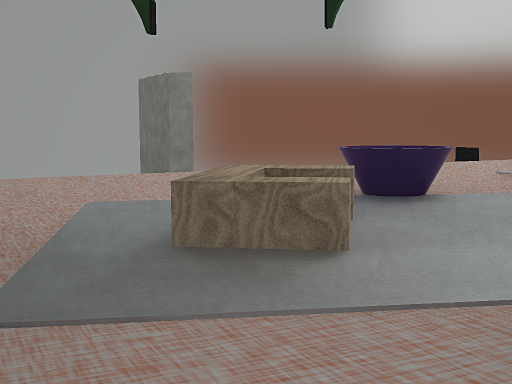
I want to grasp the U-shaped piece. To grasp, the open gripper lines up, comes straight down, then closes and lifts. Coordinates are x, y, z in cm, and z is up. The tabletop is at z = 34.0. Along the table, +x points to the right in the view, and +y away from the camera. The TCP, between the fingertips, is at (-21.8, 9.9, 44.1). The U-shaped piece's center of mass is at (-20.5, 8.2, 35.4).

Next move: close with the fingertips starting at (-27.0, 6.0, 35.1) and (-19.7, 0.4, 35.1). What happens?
It slips out as the fingers close.
